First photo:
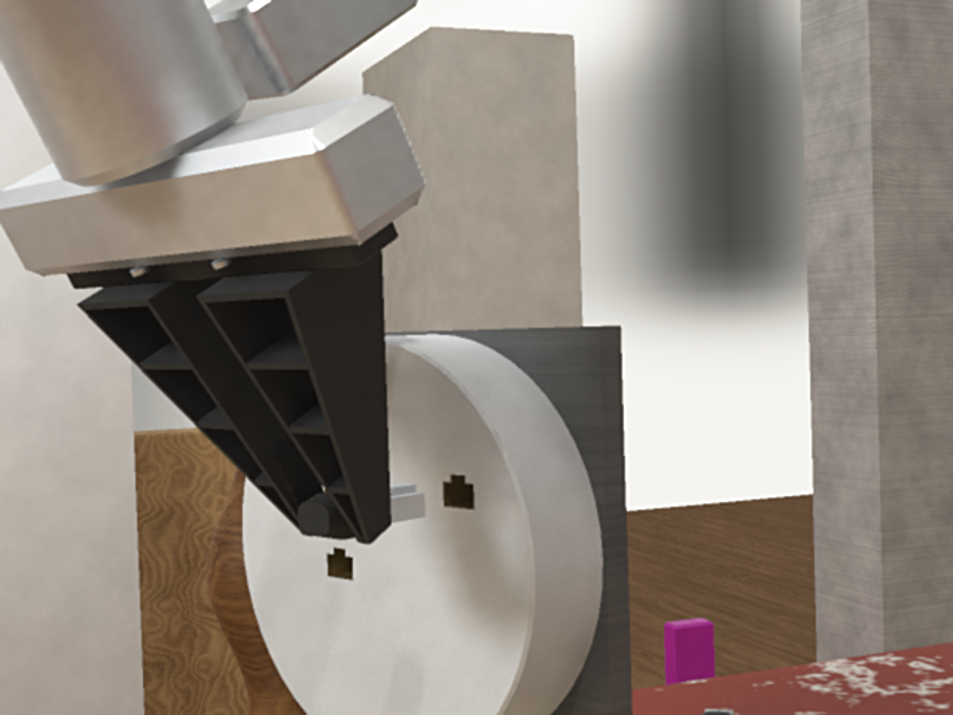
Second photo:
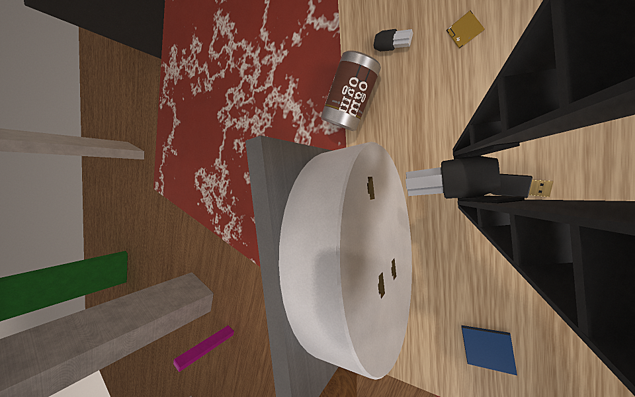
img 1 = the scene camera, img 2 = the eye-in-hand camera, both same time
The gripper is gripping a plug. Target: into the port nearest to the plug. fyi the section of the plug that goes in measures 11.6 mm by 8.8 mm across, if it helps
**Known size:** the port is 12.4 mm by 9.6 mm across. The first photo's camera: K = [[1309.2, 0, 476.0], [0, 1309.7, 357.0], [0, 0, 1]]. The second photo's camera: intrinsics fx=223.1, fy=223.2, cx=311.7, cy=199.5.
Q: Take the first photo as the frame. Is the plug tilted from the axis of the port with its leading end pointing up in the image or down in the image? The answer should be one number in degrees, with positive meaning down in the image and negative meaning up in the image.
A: 0
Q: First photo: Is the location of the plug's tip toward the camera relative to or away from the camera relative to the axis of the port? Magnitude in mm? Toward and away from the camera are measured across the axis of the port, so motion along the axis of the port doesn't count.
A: Away, 0.1 mm
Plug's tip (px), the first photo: [410, 503]
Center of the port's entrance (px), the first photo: [458, 495]
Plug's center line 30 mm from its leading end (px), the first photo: [326, 517]
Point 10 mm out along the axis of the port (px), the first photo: [433, 499]
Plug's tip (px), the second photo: [408, 184]
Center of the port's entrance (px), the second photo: [371, 188]
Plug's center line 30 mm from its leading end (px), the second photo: [484, 175]
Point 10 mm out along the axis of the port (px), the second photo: [390, 185]
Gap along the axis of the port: 18.7 mm
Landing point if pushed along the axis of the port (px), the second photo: [371, 188]
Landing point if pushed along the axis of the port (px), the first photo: [458, 495]
